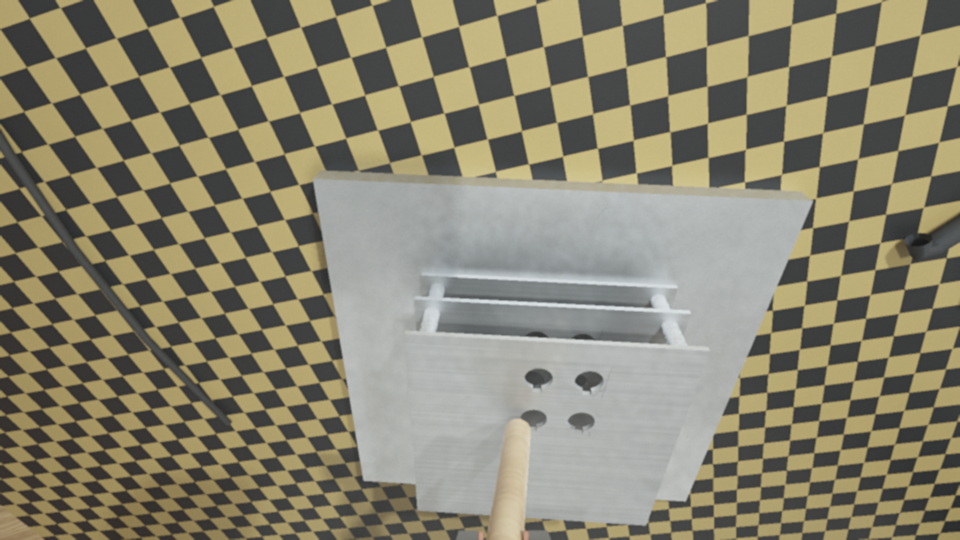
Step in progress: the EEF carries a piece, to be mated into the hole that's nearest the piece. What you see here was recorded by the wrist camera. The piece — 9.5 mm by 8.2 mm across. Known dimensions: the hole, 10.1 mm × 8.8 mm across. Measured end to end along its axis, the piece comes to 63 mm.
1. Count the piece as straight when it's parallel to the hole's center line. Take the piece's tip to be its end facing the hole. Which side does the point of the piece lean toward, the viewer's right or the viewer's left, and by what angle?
The viewer's right, 3°
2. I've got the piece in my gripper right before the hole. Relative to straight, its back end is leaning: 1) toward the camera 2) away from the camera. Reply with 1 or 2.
1
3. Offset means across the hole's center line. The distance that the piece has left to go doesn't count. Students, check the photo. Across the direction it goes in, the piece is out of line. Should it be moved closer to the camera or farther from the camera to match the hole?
Closer
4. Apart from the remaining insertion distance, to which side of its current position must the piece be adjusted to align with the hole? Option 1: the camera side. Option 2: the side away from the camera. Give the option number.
1
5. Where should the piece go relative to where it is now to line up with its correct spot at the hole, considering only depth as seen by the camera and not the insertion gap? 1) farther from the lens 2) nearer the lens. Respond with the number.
2
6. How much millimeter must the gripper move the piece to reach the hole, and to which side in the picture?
5.2 mm to the right
